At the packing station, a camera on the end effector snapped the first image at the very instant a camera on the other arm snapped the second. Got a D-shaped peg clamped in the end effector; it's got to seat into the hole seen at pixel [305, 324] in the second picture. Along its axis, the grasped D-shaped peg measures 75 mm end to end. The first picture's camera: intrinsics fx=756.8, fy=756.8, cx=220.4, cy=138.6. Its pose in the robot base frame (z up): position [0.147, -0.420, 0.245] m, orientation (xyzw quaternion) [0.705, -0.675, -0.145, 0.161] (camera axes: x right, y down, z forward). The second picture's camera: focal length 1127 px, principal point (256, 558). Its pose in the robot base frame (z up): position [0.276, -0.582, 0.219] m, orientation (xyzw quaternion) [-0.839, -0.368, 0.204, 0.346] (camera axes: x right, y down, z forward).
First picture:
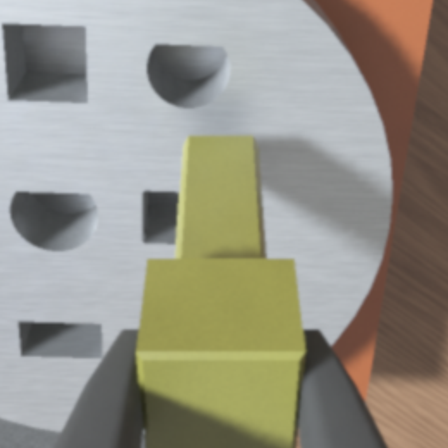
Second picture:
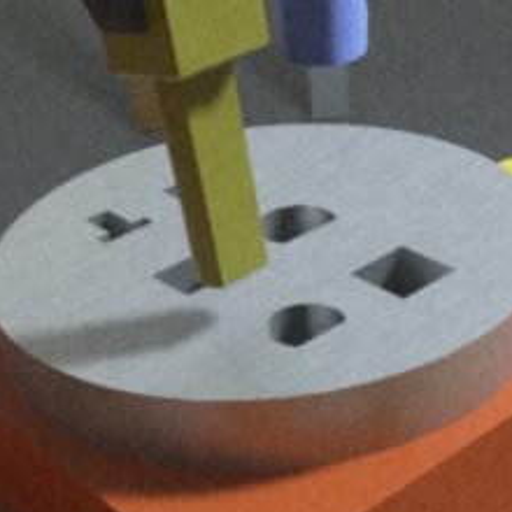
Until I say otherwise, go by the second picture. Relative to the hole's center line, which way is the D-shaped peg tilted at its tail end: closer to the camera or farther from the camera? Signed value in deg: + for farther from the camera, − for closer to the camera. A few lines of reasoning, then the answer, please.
If it were straight, the D-shaped peg would be seen about 62° from end-on
It's seen about 69° from end-on
Its tail end leans 69 - 62 = 7° farther from the camera, so its tip points closer to the camera
=> 7

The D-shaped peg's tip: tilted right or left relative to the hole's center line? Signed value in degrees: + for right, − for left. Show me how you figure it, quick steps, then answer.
Tip at (233, 273)
50 mm back along its center line: (191, 69)
If it were straight, that would be at (210, 74)
The difference has a component of 19.7 px left
At about 4.36 px/mm, that's 19.7 / 4.36 = 4.5 mm
Its tail end leans asin(4.5 / 50) = 5° that way, so its tip points right
=> 5

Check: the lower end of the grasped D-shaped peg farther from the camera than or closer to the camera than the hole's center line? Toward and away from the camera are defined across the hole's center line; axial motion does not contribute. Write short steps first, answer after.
The second picture: tip at (233, 273), hole at (305, 324)
The first picture: tip at (220, 152), hole at (188, 69)
Let g be the gap along the axis, d the offset away from the second picture's camera, and s the offset to the right in the second picture
s ≈ -17.4 mm
In the second picture it looks 14.3 mm out along the axis: 0.86 g + 0.52 d + 0.02 s = 14.3
In the first picture it looks 9.6 mm across the axis (right is positive): -0.58 d - 0.81 s = 9.6
Solving: g = 12.3 mm, d = 7.7 mm
=> farther

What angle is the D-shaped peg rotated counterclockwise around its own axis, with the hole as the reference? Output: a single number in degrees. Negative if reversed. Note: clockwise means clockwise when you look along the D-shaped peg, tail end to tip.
3
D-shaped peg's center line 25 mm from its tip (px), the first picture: (220, 217)
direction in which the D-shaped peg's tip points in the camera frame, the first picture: [0.00, -0.56, 0.83]
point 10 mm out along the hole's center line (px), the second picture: (303, 290)
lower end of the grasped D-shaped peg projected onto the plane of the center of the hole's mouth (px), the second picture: (238, 315)
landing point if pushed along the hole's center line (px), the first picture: (220, 131)

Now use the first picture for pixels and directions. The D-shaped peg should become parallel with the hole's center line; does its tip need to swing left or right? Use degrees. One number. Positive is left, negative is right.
0
